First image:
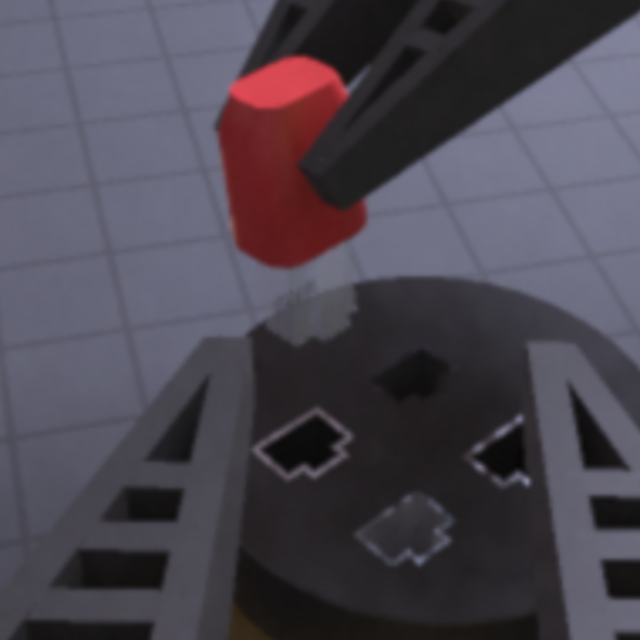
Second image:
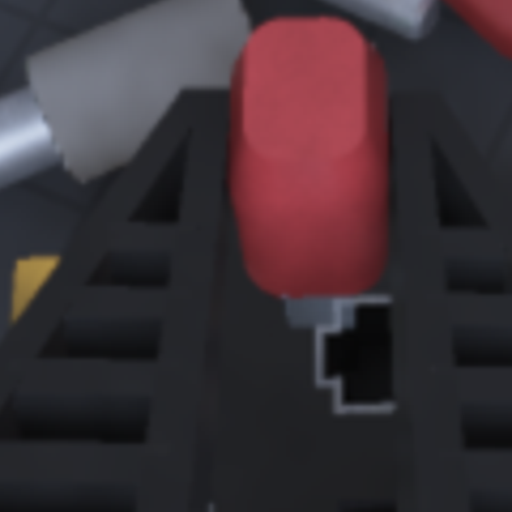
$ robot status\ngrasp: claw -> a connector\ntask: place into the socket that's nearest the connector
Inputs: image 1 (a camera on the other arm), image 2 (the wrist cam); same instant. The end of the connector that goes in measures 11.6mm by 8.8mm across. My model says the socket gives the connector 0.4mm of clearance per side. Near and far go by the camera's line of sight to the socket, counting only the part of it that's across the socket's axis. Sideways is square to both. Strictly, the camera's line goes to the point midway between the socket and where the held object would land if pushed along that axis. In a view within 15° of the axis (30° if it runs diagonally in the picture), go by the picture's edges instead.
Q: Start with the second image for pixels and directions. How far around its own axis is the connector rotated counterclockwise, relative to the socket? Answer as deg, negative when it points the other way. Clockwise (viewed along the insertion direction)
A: 0.0
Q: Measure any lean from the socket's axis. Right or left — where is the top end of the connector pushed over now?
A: It is pushed over to the right.
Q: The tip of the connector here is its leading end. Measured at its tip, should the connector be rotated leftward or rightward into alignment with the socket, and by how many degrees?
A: Rightward, 7.1°
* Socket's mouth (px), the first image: (302, 443)
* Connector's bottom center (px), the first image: (311, 319)
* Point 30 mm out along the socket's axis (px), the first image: (302, 298)
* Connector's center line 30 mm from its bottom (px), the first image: (290, 139)
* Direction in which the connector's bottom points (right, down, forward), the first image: [0.07, 0.79, 0.61]
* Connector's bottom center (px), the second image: (321, 273)
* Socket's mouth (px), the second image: (371, 353)
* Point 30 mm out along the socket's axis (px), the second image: (332, 257)
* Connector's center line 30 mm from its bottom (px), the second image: (309, 136)
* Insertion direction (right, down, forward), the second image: [0.17, 0.47, 0.87]
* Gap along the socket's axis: 26.7 mm
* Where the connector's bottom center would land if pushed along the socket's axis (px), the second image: (358, 356)
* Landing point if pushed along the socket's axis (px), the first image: (311, 447)
